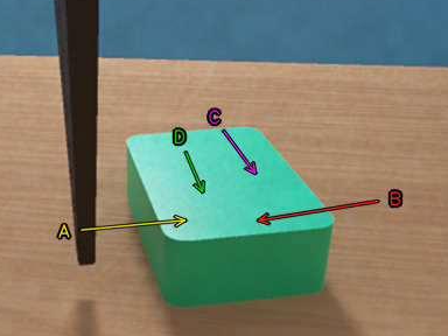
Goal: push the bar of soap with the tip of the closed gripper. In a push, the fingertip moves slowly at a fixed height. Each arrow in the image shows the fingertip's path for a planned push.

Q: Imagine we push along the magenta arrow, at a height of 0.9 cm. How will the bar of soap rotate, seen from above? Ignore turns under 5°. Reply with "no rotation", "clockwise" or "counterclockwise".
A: clockwise
